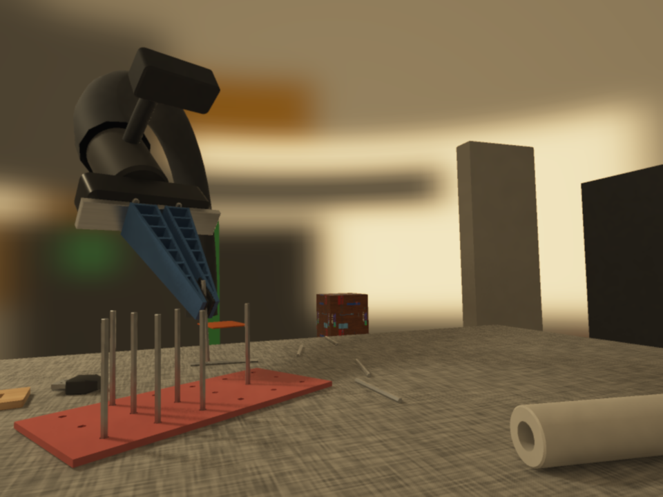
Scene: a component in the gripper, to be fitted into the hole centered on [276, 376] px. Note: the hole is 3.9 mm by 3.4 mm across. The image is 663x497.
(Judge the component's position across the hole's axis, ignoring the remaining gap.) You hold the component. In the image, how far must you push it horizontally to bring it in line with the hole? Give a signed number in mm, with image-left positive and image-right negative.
-43.8 mm
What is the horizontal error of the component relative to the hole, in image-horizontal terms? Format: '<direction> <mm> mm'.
left 43.8 mm
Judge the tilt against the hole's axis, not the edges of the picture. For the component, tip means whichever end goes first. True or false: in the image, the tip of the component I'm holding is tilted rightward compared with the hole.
True
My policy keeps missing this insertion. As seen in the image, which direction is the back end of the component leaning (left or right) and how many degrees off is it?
Left, 3 degrees
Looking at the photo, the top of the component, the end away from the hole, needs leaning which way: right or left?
right
